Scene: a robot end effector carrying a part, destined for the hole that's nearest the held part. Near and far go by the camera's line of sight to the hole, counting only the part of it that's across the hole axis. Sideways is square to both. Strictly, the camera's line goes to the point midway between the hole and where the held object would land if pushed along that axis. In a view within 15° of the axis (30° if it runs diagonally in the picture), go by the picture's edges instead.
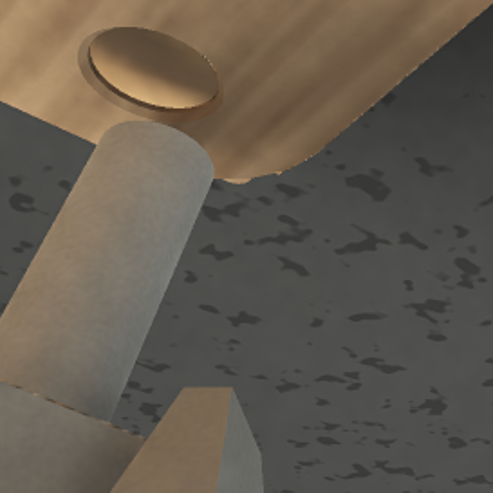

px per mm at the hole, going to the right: 8.7
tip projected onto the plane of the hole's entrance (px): (175, 114)

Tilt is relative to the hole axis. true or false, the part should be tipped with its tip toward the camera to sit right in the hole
true
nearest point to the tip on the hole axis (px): (132, 124)
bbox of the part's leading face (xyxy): [99, 120, 213, 198]

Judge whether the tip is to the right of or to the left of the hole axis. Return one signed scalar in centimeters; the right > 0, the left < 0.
0.41
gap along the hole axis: 0.81 cm
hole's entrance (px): (152, 77)

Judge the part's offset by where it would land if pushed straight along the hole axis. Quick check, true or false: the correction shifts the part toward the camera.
True

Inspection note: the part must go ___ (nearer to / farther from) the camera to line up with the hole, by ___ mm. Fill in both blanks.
Nearer to, 5.7 mm
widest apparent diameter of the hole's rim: 136 px
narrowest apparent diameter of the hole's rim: 76 px
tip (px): (157, 161)
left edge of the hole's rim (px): (86, 53)

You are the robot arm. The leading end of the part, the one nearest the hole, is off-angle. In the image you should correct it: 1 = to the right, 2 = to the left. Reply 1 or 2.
2

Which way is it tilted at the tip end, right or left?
right
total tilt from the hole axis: 7 deg
